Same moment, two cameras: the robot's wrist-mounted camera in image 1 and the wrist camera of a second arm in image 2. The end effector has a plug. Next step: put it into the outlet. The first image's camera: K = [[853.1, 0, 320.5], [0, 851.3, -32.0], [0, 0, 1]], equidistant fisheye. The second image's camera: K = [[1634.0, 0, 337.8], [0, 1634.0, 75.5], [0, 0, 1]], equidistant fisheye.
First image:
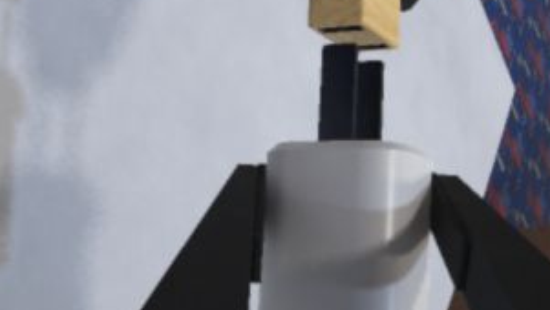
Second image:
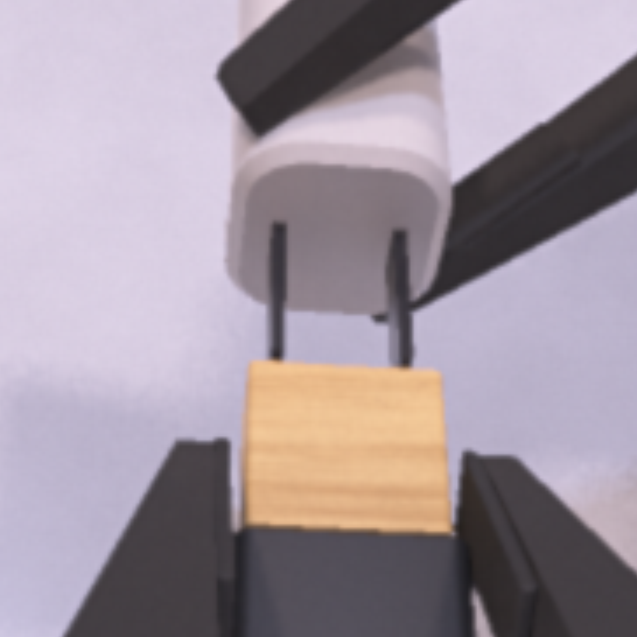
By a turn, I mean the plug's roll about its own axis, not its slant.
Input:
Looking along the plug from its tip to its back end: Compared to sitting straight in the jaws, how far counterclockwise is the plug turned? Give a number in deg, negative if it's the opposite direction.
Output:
-29

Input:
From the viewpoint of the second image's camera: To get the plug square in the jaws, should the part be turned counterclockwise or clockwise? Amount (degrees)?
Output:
Counterclockwise, 29°

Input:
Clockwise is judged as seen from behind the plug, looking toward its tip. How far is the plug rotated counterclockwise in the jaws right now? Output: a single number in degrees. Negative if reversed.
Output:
+29

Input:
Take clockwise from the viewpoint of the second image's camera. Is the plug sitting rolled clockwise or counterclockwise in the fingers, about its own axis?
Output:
Clockwise
